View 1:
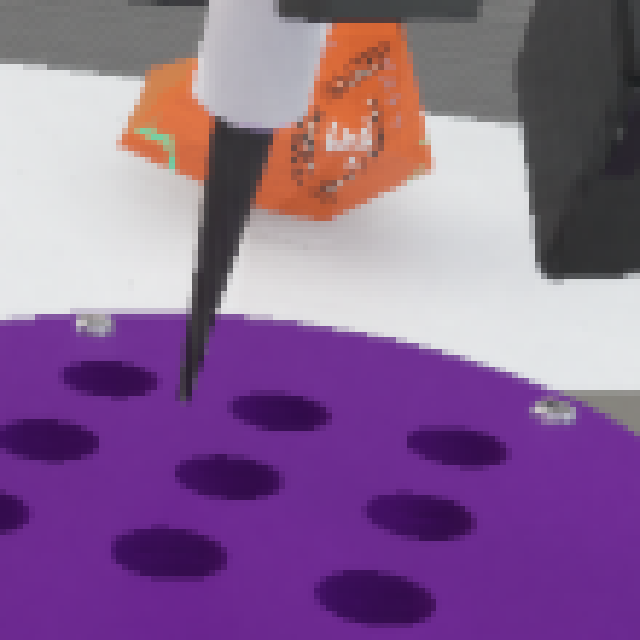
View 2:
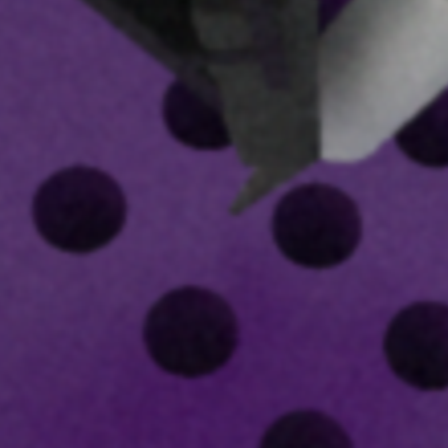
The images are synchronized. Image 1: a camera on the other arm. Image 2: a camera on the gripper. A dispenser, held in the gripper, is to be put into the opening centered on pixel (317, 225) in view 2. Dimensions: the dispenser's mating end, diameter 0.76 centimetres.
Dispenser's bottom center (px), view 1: (183, 399)
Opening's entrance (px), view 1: (229, 477)
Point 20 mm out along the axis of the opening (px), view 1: (245, 313)
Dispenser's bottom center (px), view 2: (234, 210)
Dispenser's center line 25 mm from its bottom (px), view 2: (292, 151)
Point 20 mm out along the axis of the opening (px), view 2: (330, 174)
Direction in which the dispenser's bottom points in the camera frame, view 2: [-0.39, 0.29, 0.87]
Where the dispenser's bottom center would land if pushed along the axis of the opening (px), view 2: (232, 223)
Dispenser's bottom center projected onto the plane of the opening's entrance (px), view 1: (179, 439)
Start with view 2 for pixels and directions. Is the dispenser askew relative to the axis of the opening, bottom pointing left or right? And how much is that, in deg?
14 deg left
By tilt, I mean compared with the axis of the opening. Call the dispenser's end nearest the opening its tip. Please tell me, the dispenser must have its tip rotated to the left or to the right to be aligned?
To the right.
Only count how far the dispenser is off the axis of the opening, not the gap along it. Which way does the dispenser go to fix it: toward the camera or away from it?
Away from the camera, 1.9 mm.
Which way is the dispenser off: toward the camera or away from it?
Toward the camera, 1.9 mm.
